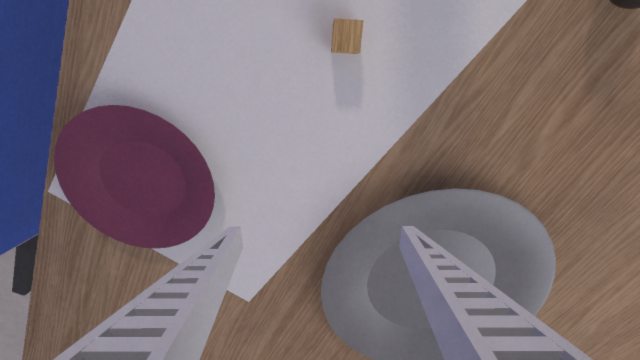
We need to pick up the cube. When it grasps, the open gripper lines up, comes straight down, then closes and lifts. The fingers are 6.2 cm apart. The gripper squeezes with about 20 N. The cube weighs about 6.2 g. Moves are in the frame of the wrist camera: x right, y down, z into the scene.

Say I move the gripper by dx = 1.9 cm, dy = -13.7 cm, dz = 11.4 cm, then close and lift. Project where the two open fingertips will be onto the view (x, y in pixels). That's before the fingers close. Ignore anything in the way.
(305, 39) and (381, 39)

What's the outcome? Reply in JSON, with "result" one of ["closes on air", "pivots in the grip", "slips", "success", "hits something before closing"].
{"result": "success"}

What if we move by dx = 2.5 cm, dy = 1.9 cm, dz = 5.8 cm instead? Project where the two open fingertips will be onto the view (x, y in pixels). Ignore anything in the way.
(311, 247) and (413, 247)
